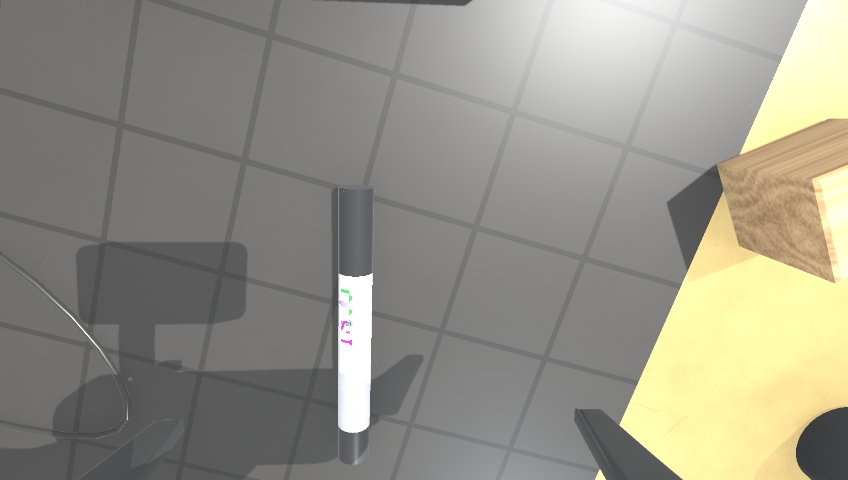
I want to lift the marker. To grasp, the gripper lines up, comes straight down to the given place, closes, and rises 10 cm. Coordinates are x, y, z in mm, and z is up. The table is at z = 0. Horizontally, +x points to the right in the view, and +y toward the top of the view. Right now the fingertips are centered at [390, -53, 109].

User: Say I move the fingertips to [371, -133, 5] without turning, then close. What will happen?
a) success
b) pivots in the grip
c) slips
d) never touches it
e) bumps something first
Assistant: a

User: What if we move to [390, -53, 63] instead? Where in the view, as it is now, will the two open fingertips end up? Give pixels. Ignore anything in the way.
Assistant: [240, 347] and [534, 341]

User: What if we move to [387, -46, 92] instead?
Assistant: [196, 369] and [548, 361]
